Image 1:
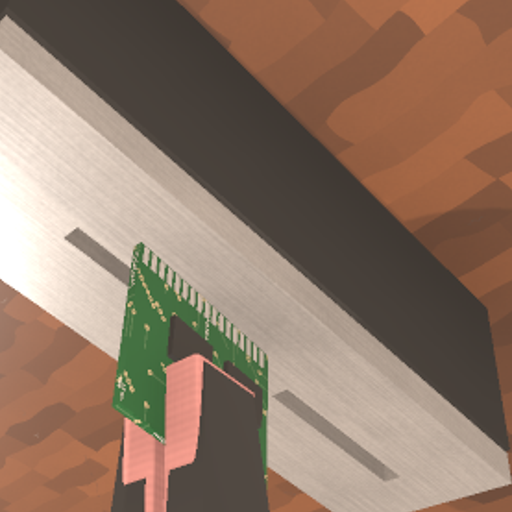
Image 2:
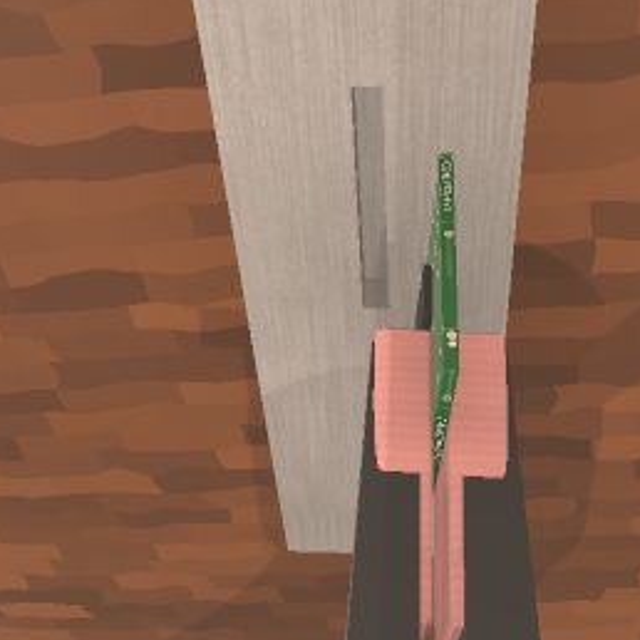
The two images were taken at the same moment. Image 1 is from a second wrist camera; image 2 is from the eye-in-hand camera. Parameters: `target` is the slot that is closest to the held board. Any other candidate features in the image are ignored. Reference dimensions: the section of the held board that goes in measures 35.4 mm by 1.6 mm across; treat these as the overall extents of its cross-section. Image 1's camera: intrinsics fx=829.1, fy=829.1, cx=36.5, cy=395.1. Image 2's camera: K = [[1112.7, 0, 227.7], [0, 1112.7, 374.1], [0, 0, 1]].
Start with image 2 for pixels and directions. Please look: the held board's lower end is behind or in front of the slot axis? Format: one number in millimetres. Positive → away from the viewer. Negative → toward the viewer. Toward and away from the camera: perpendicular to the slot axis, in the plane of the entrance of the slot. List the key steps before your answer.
Image 2: leading end at (430, 255), slot at (371, 208)
Image 1: leading end at (204, 303), slot at (149, 293)
Let g be the gap along the axis, d the offset away from image 2's camera, and s the offset to the right in image 2
s ≈ 7.5 mm
In image 2 it looks 5.8 mm out along the axis: 0.68 g + 0.74 d - 0.03 s = 5.8
In image 1 it looks 9.5 mm across the axis (right is positive): 0.77 d + 0.64 s = 9.5
Solving: g = 2.2 mm, d = 6.1 mm
So: 6.1
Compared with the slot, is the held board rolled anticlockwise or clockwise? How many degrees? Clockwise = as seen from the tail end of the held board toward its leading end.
Clockwise, 5°
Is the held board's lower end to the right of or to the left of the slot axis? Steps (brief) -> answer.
Leading end at (430, 255), slot at (371, 208)
Gap along the axis ≈ 2.2 mm
Pushed straight in, it lands at (430, 243)
Its miss has a component of 58.9 px to the right
Scale that way ≈ 7.87 px/mm
Offset = 58.9 / 7.87 = 7.5 mm
So: Right
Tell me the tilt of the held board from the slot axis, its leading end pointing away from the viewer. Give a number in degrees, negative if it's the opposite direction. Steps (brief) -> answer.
If it were straight, the held board would be seen about 45° from end-on
It's seen about 47° from end-on
Its tail end leans 47 - 45 = 2° away from the viewer, so its leading end points toward the viewer
So: -2
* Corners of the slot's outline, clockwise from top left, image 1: (63, 237), (77, 227), (228, 344), (213, 352)
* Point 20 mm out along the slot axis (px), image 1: (135, 382)
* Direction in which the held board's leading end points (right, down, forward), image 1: [0.16, -0.81, 0.56]
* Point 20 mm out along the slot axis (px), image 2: (367, 326)
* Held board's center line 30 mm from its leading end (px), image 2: (432, 450)
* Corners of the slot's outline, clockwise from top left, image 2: (350, 87), (382, 85), (388, 308), (362, 308)
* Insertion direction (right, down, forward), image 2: [0.11, -0.78, 0.62]
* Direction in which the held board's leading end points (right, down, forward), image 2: [0.10, -0.80, 0.59]
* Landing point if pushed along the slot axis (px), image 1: (205, 294)
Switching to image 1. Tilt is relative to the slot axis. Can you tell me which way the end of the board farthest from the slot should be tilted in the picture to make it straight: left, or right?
Left
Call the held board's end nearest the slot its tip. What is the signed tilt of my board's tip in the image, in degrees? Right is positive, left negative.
-2°
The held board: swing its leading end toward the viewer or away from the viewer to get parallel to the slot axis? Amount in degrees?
Away, 1°
